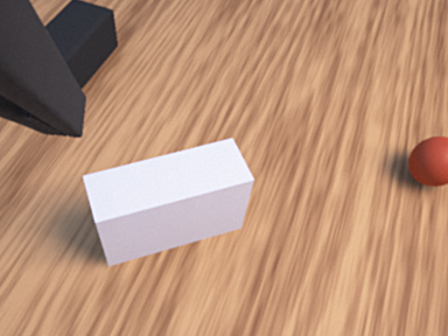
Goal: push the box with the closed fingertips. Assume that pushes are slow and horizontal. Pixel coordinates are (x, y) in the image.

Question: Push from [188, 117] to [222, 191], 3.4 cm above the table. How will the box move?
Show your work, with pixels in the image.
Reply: In the image, it goes mostly down.
The center of mass is at [168, 204].
The push's line passes right of the center of mass.
Pushing down, right of the center of mass, turns it clockwise.
Answer: It slides, and turns clockwise by about 45° (seen from above).
